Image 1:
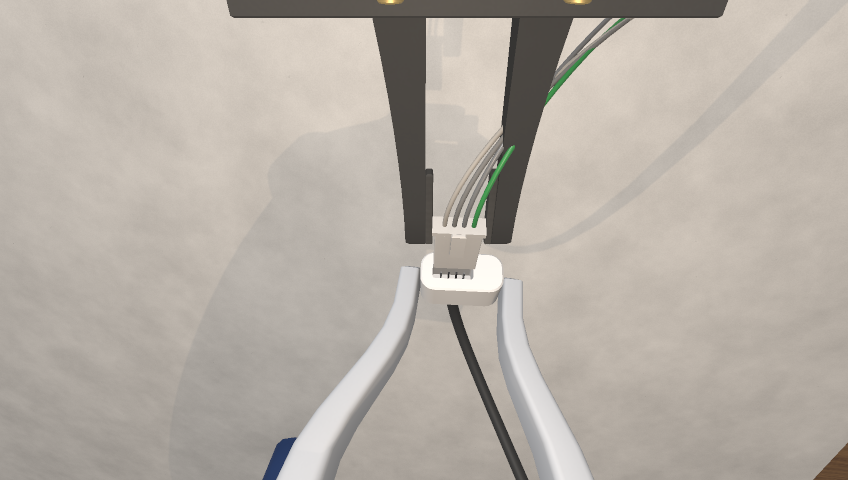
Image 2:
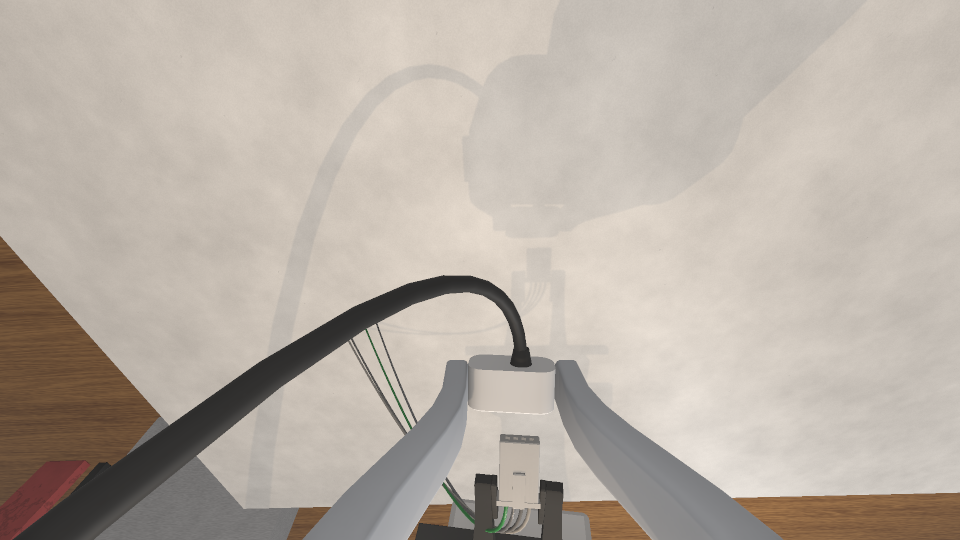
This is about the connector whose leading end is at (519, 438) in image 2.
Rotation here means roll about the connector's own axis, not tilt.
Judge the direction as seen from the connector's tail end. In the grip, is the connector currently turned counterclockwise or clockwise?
clockwise
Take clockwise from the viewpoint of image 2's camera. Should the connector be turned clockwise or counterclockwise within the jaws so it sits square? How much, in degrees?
clockwise, 3°
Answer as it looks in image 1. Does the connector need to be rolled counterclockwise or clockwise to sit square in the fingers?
counterclockwise
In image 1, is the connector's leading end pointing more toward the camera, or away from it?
away
